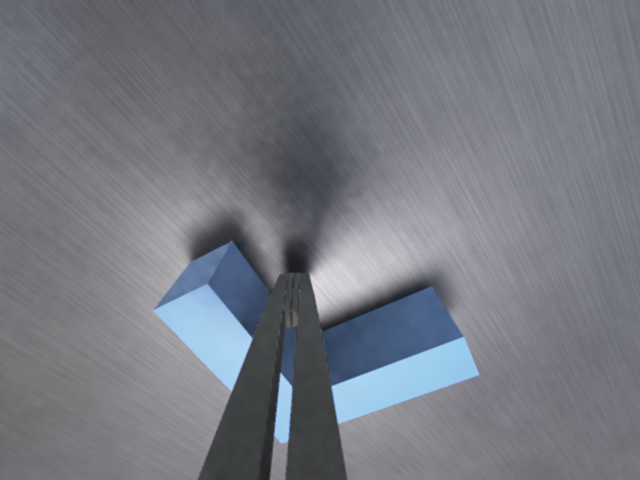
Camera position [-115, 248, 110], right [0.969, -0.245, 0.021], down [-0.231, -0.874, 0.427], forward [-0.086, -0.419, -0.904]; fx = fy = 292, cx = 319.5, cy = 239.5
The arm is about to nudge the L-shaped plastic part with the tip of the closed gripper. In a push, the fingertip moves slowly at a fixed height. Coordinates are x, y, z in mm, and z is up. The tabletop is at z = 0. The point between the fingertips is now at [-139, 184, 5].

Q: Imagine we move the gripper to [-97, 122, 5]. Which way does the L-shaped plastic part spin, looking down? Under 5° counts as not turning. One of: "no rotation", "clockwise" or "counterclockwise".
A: clockwise

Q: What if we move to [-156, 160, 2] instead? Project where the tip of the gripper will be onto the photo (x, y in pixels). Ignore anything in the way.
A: [275, 325]
